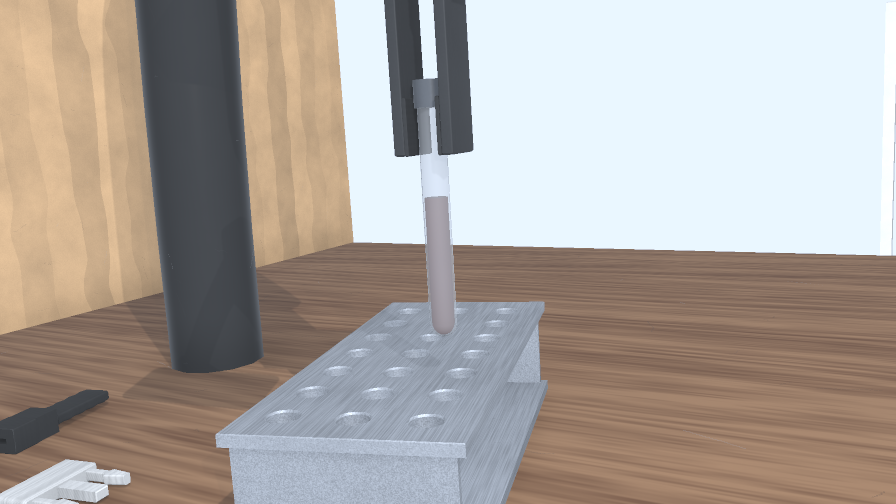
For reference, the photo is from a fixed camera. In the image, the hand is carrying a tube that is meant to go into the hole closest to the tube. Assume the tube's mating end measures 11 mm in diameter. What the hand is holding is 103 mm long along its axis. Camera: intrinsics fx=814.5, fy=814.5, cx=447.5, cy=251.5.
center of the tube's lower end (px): (444, 335)
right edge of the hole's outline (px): (475, 372)
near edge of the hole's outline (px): (461, 377)
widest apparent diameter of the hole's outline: 30 px
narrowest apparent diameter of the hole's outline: 9 px
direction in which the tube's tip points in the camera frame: [0.06, 0.99, 0.15]
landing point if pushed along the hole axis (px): (446, 374)
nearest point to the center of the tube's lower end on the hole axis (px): (458, 334)
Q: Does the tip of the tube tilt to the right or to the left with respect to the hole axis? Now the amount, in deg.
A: 0°
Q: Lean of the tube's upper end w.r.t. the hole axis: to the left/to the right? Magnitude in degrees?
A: 0°
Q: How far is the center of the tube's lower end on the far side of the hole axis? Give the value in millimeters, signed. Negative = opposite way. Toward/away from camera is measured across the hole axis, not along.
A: 0
